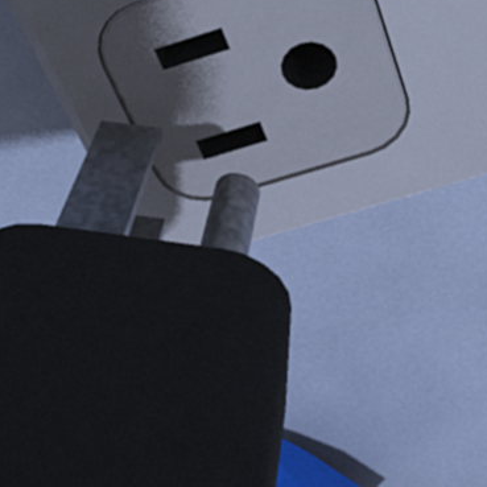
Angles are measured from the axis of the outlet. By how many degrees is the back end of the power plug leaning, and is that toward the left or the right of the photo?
11.5°, toward the left.
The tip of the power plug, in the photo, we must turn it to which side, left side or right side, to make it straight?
left
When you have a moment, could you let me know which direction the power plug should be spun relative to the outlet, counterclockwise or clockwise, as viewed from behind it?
Counterclockwise
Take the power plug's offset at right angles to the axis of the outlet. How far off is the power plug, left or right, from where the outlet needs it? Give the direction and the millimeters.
8.3 mm left
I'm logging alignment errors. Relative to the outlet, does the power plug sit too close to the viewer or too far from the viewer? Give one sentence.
It sits too far from the viewer.
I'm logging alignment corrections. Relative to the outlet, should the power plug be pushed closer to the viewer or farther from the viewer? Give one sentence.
It should be pushed closer to the viewer.
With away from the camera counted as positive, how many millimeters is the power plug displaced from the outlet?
7.2 mm
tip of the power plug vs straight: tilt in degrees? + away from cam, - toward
-3.9°
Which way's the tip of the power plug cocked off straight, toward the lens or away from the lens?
Toward
